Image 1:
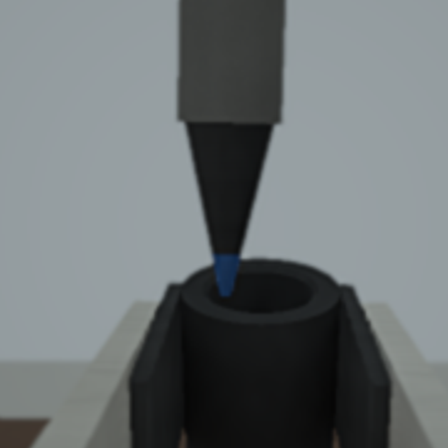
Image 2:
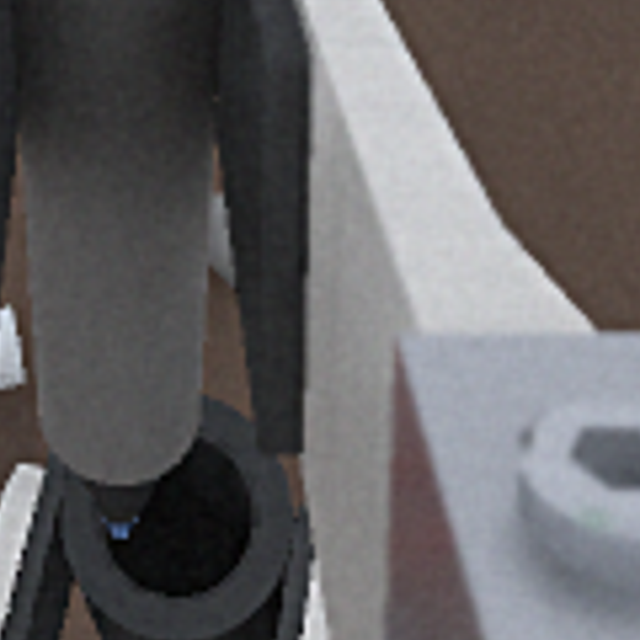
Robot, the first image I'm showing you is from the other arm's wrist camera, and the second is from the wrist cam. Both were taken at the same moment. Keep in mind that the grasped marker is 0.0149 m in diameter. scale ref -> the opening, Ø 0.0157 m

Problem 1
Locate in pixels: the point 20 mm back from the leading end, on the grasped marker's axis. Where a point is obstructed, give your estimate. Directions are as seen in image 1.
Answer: (228, 156)
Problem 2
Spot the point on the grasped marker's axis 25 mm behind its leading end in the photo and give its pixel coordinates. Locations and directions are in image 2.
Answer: (118, 403)
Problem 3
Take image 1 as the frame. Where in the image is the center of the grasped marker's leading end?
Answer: (225, 294)
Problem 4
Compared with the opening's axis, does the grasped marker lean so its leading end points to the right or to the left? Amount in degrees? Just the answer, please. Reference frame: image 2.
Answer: 4.3° left
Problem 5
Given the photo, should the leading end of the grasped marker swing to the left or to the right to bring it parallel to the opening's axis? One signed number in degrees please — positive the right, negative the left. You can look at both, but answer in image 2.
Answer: 4.3
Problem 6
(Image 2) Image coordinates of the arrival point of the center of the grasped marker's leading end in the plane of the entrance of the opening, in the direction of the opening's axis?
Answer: (119, 532)
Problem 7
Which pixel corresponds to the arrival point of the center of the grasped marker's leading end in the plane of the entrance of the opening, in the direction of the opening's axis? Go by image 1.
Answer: (225, 296)
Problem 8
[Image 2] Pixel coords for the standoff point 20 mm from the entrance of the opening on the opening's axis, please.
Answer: (165, 453)
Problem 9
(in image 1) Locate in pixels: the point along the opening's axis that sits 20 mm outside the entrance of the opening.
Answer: (261, 157)
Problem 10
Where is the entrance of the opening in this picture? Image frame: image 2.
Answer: (175, 510)
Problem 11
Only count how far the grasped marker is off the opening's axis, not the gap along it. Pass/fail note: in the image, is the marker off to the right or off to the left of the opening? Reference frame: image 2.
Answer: Off to the left
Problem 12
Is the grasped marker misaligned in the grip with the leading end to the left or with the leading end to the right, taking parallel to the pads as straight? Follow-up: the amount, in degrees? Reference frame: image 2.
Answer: 0.0°
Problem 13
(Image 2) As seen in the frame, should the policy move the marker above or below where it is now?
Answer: Above
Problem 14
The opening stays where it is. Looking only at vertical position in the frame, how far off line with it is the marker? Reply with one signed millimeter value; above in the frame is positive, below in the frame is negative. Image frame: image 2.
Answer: -1.9 mm
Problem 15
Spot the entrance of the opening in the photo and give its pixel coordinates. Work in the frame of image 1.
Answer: (260, 287)
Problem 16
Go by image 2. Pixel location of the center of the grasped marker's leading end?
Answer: (119, 531)
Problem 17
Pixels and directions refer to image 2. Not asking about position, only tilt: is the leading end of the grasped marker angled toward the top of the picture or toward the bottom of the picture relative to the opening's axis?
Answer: down
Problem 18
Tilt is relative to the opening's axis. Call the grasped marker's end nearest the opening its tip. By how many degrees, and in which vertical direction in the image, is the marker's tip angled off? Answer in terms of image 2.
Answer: 11.8° down
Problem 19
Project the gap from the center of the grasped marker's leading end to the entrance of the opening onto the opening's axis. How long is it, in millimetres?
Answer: 0.3 mm
